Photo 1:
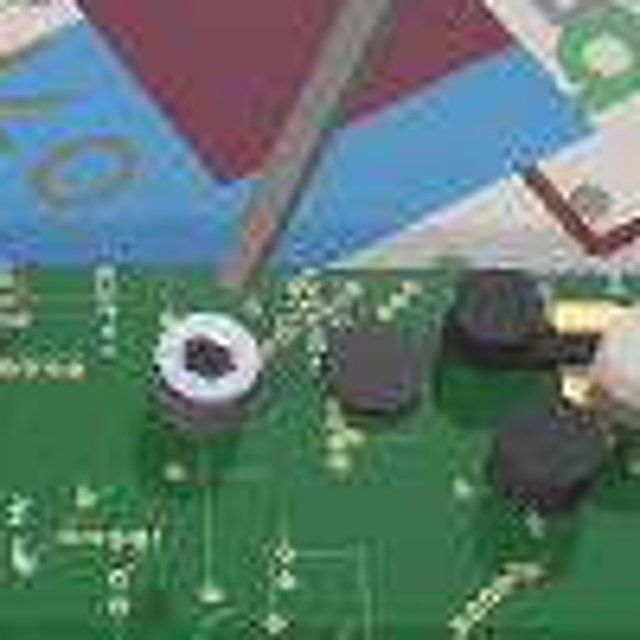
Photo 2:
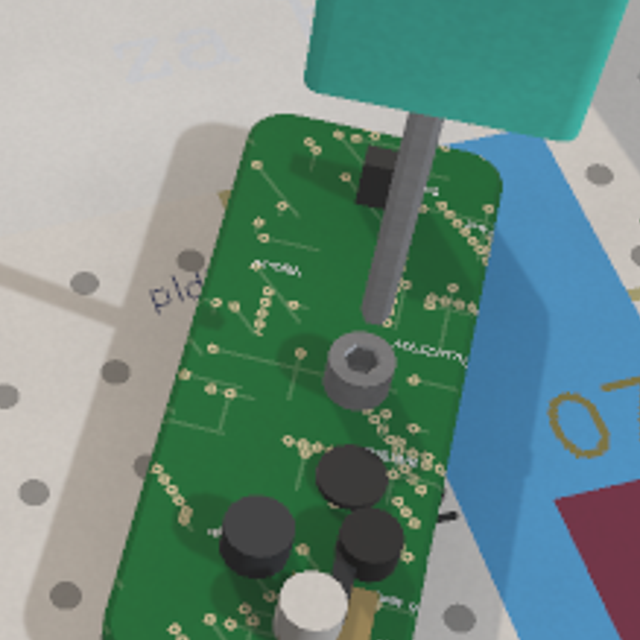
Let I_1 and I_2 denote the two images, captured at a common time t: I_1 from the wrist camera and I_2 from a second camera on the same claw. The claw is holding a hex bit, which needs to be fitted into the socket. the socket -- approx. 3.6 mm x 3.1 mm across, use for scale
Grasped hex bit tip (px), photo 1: (234, 279)
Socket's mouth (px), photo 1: (208, 356)
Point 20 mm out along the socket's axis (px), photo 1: (237, 189)
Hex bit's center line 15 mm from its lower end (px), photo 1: (300, 149)
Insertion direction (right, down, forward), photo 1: [0.00, 0.55, 0.83]
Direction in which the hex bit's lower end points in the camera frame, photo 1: [-0.17, 0.54, 0.82]
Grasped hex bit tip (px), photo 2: (375, 313)
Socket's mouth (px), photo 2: (362, 358)
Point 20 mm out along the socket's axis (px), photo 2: (392, 242)
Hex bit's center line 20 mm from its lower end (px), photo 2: (400, 217)
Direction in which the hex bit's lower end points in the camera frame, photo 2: [0.05, 0.41, 0.91]
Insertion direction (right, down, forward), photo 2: [0.00, 0.55, 0.83]
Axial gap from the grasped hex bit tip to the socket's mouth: 9 mm
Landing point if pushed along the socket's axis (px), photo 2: (361, 365)
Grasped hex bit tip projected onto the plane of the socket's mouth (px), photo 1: (221, 355)

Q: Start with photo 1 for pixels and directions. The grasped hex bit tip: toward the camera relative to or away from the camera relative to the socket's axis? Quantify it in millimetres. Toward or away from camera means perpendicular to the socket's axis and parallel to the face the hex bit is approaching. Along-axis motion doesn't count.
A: 0 mm

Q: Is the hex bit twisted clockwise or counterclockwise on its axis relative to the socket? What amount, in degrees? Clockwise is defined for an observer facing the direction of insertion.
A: Hard to tell from this view: probably between 6° clockwise and 23° counterclockwise. A closer look or another angle would help.

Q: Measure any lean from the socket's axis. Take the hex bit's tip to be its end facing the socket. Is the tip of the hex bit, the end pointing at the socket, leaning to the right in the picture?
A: No

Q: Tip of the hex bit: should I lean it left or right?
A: Right.
